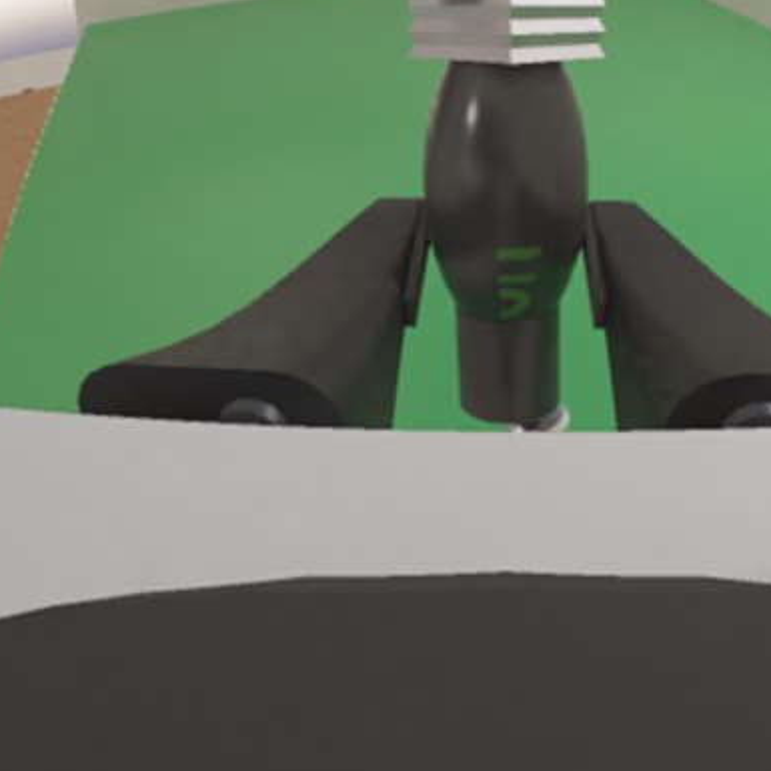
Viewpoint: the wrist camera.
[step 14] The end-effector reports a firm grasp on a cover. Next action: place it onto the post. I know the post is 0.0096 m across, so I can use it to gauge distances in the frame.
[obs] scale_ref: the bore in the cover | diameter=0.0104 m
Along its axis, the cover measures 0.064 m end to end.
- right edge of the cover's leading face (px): (560, 401)
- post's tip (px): (535, 412)
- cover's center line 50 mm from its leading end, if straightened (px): (510, 65)
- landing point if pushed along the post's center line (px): (510, 411)
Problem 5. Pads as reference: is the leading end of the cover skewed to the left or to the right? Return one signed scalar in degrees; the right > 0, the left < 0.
2
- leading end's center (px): (509, 401)
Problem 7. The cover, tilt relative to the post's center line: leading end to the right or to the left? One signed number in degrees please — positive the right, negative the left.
1
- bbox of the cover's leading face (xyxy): [459, 380, 560, 425]
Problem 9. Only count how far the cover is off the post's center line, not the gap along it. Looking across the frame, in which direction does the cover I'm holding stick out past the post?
To the left.
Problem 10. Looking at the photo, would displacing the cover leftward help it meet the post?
No
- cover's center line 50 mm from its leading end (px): (505, 47)
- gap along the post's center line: 1.8 mm
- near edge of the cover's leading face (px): (508, 425)
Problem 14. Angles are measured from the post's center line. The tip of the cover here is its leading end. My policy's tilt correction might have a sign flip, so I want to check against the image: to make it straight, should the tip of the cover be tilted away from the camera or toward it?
The tip should be tilted away from the camera.
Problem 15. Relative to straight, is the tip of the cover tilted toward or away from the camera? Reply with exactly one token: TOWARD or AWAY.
TOWARD
